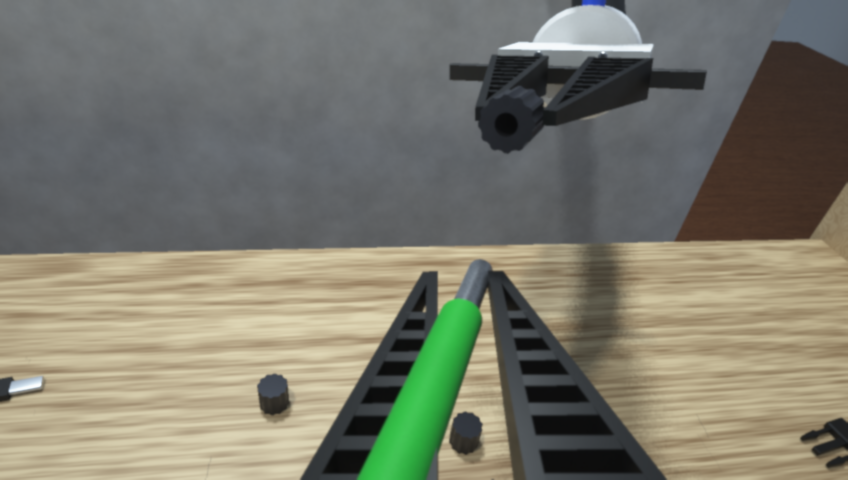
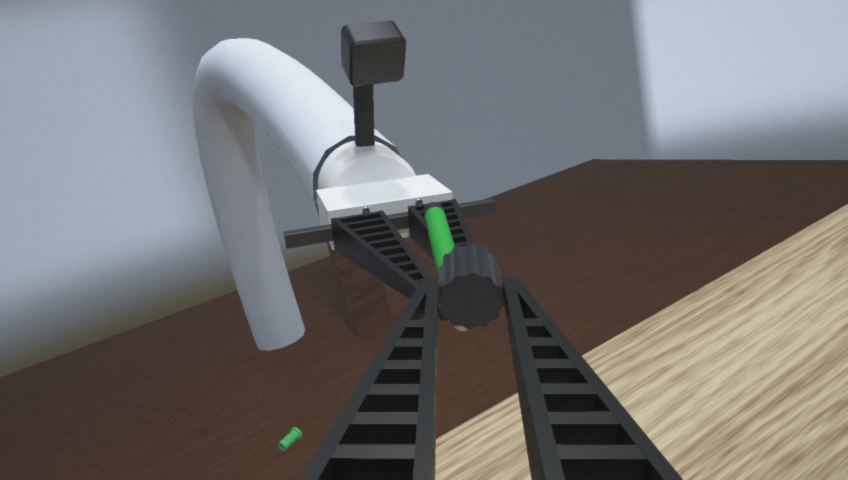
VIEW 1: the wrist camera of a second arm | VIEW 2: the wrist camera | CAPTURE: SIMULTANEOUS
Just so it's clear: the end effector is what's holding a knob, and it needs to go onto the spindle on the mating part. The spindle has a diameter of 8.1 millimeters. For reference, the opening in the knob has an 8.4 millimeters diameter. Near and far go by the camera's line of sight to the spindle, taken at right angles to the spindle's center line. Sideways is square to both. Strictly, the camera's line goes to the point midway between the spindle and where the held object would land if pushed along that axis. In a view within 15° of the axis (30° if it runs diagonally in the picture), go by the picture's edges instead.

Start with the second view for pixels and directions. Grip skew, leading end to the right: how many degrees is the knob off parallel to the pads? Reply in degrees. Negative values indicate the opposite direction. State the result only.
0
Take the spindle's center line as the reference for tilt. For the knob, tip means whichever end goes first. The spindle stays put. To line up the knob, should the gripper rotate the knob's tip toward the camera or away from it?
Rotate the tip 4° toward the camera.
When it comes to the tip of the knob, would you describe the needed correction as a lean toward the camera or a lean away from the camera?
Toward
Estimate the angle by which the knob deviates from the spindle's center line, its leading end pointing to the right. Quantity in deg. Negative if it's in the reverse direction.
7
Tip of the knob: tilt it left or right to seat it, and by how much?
Left by 7°
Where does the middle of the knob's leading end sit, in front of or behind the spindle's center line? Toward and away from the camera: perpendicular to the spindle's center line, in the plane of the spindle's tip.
In front
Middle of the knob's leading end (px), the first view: (506, 124)
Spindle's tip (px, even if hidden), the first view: (481, 269)
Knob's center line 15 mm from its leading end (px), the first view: (516, 116)
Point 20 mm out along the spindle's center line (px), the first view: (490, 246)
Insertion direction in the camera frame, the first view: [-0.26, 0.36, -0.89]
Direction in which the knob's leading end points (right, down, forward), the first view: [-0.39, 0.38, -0.84]
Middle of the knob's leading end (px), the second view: (468, 270)
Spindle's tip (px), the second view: (463, 324)
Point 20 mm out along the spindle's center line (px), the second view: (472, 355)
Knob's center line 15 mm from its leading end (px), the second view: (470, 293)
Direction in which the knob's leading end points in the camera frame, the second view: [0.04, -0.44, 0.90]
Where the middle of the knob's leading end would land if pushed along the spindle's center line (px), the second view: (456, 233)
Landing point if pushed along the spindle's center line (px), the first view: (494, 140)
